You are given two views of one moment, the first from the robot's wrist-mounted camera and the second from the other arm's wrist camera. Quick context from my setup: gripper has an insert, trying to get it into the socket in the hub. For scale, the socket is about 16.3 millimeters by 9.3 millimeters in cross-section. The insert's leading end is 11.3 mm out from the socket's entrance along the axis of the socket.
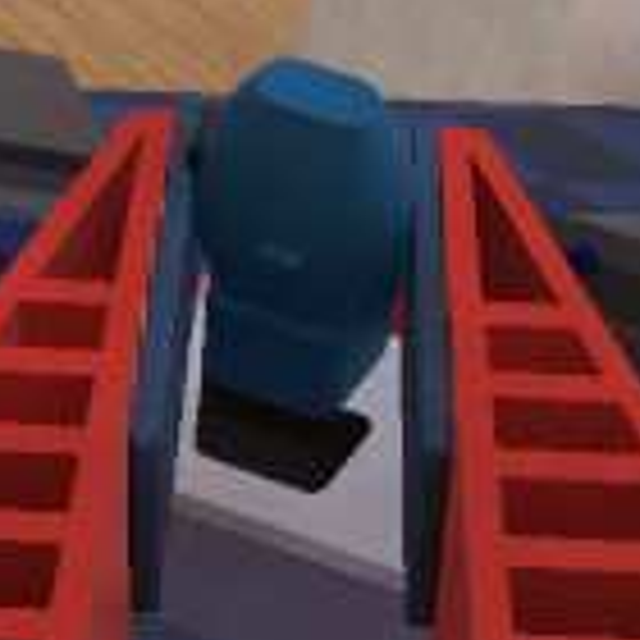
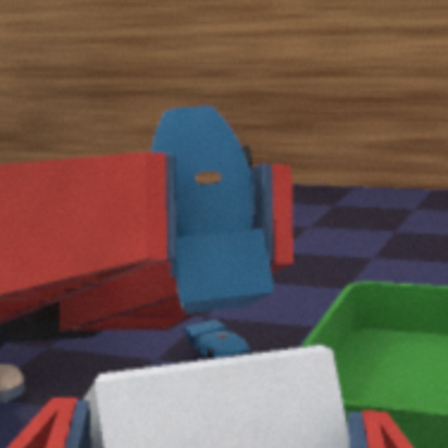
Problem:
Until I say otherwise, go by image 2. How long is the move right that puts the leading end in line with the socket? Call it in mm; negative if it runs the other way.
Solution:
0.0
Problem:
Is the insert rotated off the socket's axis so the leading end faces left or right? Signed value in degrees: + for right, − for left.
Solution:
0
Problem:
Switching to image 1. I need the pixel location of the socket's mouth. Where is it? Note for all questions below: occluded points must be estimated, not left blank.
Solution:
(273, 431)
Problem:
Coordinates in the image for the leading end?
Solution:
(282, 359)
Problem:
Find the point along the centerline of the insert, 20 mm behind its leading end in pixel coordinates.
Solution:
(302, 213)
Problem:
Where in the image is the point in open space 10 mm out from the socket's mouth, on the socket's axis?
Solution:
(281, 368)
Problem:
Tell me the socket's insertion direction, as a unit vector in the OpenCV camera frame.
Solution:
[-0.08, 0.71, 0.69]
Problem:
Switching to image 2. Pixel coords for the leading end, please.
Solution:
(223, 303)
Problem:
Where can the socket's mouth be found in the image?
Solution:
(234, 369)
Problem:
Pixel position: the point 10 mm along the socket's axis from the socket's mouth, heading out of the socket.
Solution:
(224, 311)
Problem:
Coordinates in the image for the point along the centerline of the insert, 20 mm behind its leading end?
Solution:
(202, 190)
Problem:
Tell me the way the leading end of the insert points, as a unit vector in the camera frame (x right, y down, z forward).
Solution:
[0.18, 0.97, -0.18]
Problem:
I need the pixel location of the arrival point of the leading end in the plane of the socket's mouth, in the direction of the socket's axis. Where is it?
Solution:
(234, 369)
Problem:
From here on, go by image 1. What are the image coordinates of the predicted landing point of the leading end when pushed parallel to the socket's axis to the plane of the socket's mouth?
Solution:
(273, 431)
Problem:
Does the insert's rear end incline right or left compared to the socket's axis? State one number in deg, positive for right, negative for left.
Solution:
0
